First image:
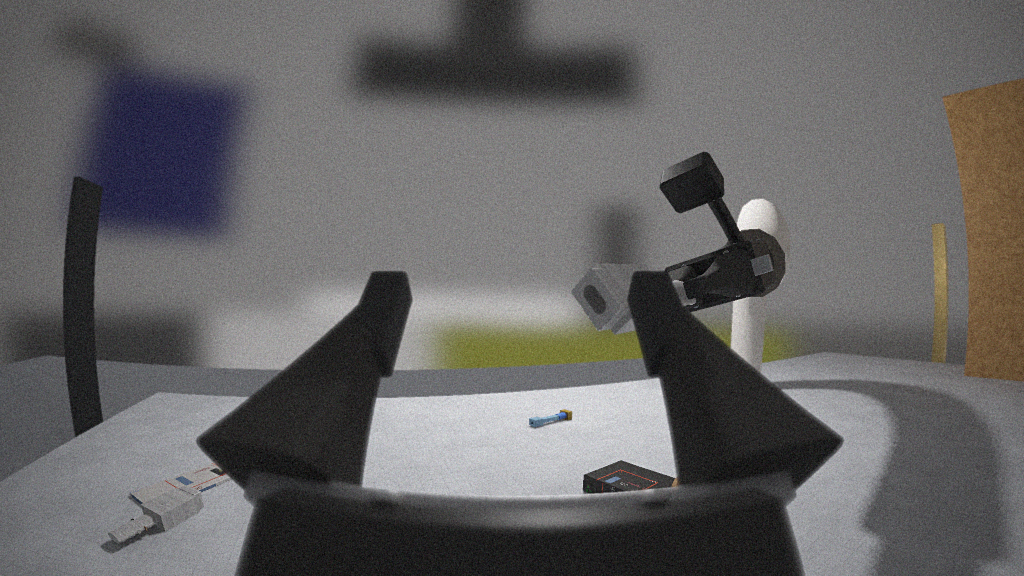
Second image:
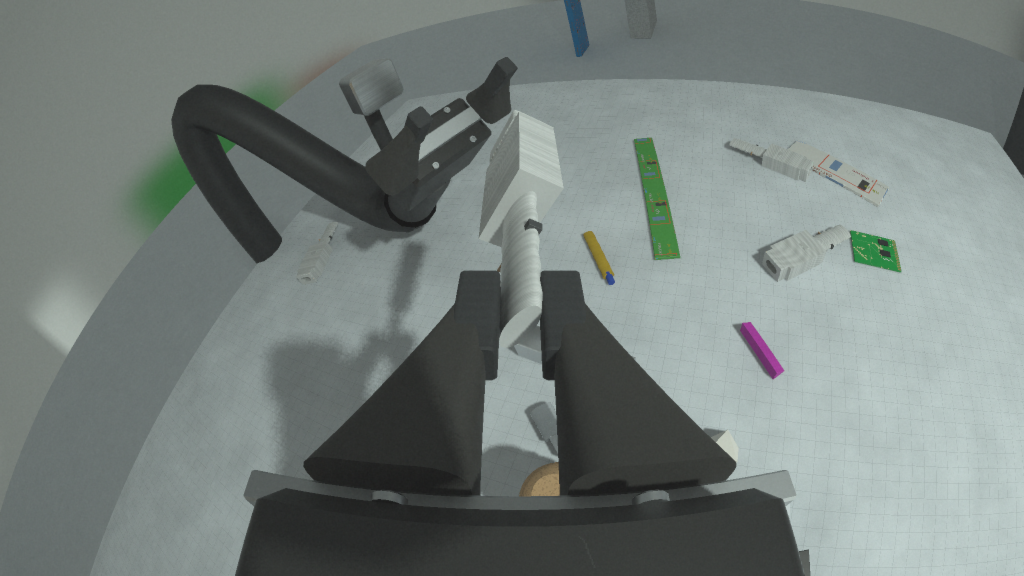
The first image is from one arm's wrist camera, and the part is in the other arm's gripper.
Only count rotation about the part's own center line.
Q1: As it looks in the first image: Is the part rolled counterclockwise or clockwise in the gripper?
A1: Counterclockwise

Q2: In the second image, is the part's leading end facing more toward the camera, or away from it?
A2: Away
